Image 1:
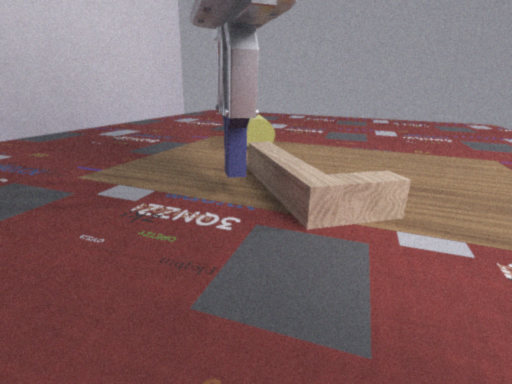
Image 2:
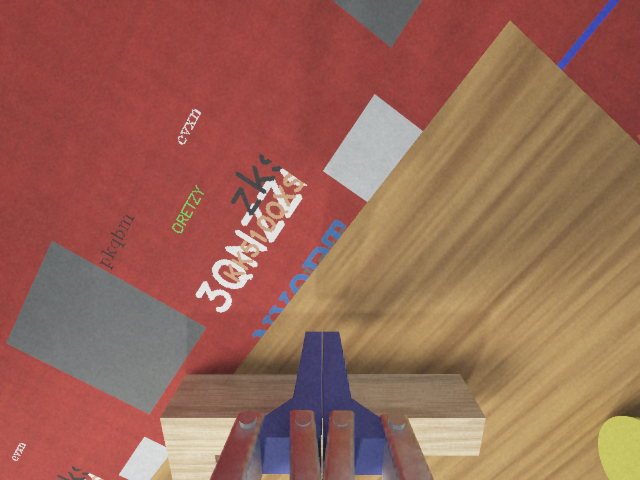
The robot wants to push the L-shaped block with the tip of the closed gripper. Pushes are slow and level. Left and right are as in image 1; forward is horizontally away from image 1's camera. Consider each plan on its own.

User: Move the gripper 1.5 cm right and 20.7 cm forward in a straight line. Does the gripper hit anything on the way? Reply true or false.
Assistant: true

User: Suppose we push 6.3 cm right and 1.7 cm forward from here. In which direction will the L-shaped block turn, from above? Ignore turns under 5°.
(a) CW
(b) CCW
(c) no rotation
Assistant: a

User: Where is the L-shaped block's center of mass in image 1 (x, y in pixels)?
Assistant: (300, 179)
